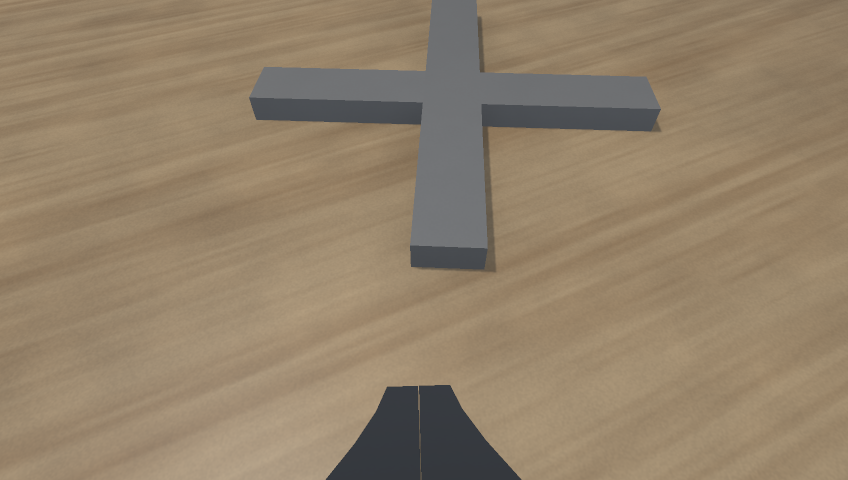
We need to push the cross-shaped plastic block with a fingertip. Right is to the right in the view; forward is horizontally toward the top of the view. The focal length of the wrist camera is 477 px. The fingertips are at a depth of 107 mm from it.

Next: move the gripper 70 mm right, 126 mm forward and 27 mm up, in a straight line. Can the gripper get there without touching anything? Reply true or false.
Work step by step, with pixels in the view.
Path of the gripper's tip: (419, 419) to (621, 29)
Height above the table: 6 mm to 33 mm
Nothing is in the way.
Answer: true

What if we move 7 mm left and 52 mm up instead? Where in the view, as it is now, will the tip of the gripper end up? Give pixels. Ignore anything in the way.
(366, 288)

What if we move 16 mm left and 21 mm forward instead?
(357, 335)
